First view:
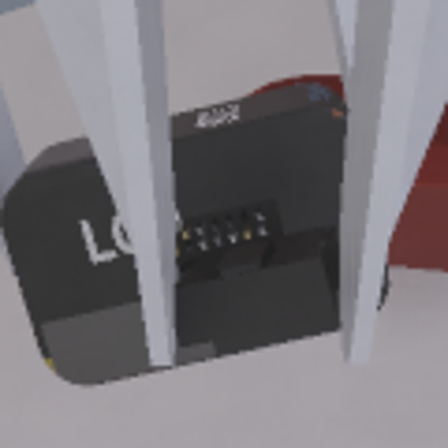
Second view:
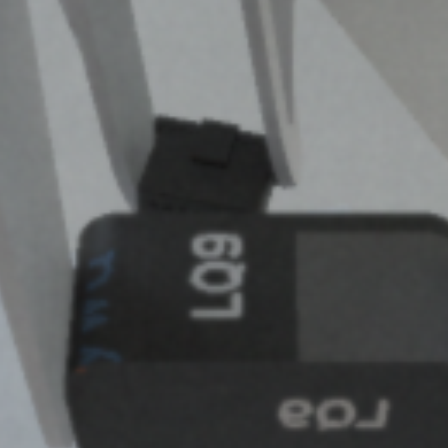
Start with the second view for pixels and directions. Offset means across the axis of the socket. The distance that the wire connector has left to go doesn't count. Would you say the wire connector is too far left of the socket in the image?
Yes
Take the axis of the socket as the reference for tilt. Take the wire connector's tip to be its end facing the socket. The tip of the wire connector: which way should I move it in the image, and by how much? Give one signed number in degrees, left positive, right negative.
-12.5°
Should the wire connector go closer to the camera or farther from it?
Closer
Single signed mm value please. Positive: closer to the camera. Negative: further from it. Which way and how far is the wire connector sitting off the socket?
-2.0
